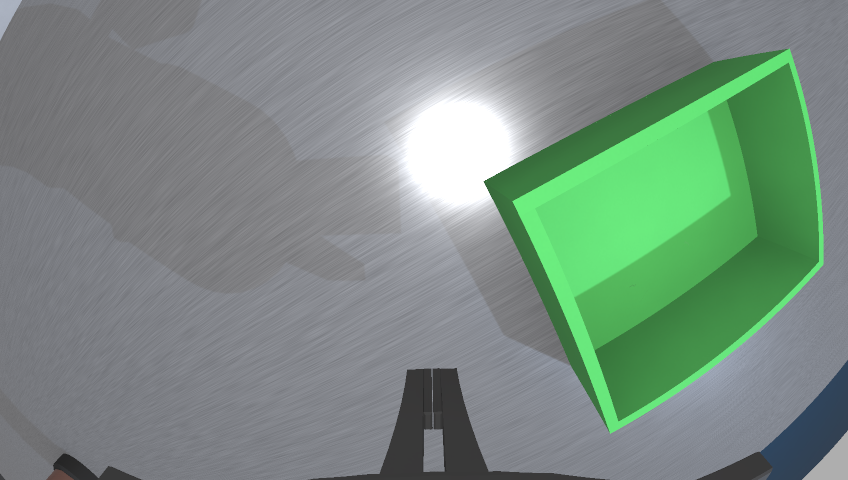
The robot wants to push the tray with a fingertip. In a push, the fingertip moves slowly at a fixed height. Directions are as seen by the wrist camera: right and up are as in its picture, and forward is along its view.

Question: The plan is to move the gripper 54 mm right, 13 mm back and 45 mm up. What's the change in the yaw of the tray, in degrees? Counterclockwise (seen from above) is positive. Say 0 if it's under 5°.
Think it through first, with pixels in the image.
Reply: The push goes from (432, 376) to (636, 213).
In the image, it goes mostly right.
The center of mass is at (681, 222). Projected to the push's height, it's at (722, 238).
The push's line passes above the center of mass.
Pushing right, above the center of mass, turns it clockwise.
Answer: -16
